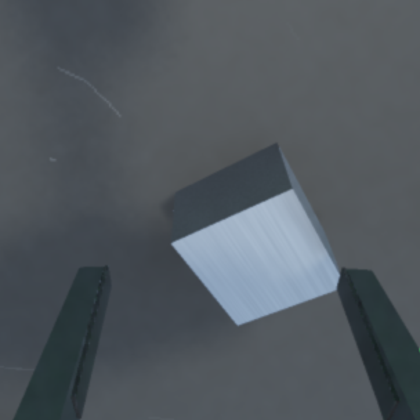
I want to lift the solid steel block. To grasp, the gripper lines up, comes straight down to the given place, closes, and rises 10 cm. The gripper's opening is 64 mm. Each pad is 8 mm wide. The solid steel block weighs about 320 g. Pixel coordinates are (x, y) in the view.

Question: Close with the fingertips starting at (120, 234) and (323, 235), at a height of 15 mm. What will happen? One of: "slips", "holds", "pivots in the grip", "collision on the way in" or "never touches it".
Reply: collision on the way in
